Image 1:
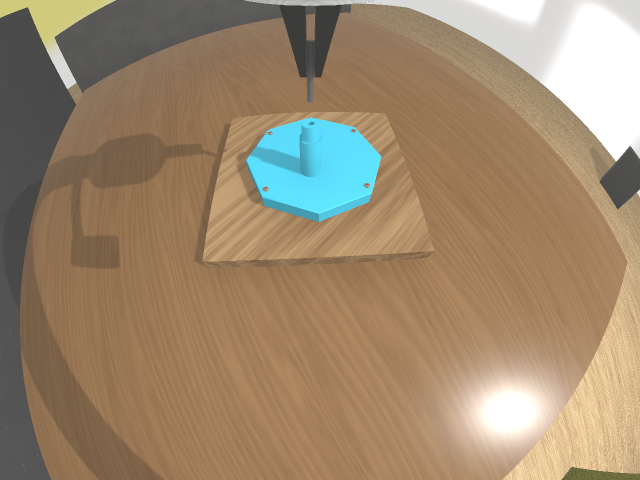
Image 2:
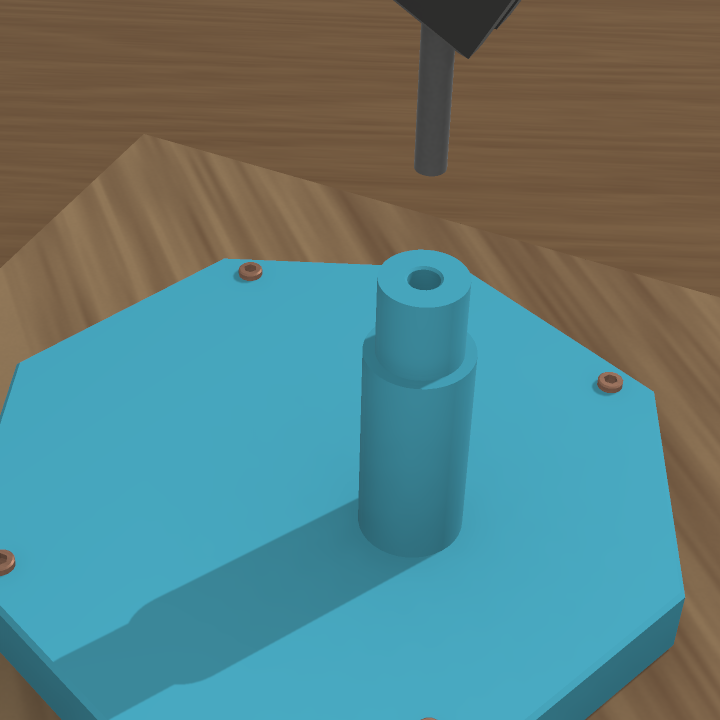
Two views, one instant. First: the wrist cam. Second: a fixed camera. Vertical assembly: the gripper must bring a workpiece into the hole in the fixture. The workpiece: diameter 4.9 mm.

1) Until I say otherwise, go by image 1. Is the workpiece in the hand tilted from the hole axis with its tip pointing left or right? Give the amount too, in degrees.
0°
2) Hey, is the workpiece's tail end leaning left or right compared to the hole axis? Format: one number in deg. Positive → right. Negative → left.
0
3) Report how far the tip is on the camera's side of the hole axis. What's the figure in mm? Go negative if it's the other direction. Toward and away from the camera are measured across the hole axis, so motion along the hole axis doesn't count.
0.0
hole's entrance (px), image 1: [310, 123]
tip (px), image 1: [310, 101]
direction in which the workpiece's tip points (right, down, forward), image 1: [0.00, 0.46, 0.89]
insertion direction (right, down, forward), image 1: [0.00, 0.46, 0.89]
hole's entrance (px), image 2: [424, 278]
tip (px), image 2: [430, 167]
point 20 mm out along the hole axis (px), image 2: [430, 170]
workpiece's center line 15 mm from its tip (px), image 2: [435, 77]
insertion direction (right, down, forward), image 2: [-0.02, 0.75, 0.66]
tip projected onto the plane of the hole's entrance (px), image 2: [423, 278]
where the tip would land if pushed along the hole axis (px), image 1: [310, 122]
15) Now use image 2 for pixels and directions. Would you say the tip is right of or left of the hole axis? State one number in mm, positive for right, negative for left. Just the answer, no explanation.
-0.1
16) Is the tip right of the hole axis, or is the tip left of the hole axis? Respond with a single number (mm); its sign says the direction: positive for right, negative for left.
-0.1
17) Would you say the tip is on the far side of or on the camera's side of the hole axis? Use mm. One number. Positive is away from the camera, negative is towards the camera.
0.0
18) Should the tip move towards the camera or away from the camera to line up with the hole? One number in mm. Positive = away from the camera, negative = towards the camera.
0.0
